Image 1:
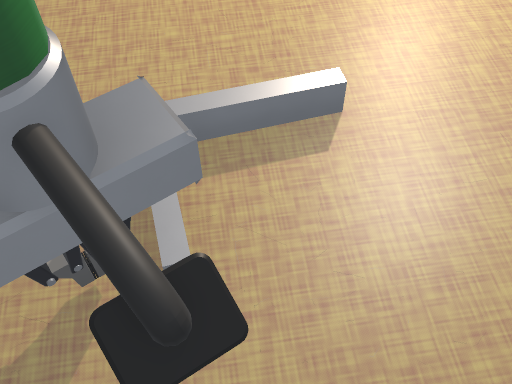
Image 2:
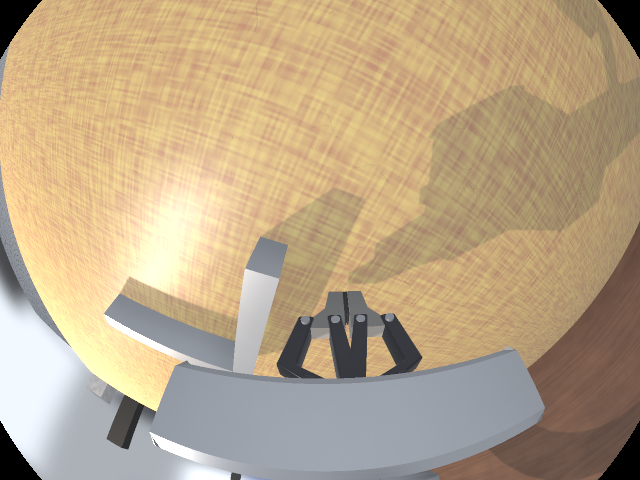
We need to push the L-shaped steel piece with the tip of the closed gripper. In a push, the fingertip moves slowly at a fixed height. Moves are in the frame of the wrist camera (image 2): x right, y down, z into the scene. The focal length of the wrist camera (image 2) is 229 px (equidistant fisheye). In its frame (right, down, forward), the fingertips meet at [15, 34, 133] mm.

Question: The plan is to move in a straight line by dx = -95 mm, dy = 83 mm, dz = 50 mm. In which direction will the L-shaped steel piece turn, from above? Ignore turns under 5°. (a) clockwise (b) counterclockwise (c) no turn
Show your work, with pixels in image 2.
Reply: The push goes from [344, 296] to [234, 364].
In image 2, it goes mostly left.
The center of mass is at [202, 333]. Projected to the push's height, it's at [204, 328].
The push's line passes below the center of mass.
Pushing left, below the center of mass, turns it clockwise.
Answer: a

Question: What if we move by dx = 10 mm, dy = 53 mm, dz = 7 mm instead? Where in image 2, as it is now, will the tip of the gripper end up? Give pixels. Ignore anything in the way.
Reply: [355, 366]

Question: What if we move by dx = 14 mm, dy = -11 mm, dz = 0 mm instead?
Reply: [367, 279]

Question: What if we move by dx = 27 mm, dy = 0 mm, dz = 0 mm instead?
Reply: [387, 295]
